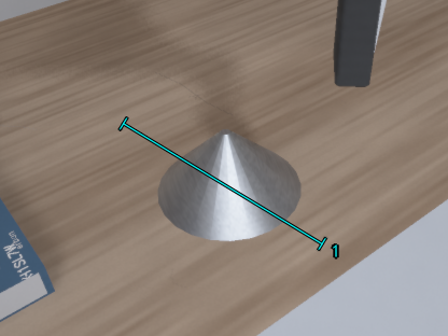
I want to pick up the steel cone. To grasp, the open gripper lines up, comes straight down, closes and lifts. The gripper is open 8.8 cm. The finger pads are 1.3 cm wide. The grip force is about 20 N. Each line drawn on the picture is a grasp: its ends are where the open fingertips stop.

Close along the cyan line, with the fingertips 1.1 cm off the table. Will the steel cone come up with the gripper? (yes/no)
no
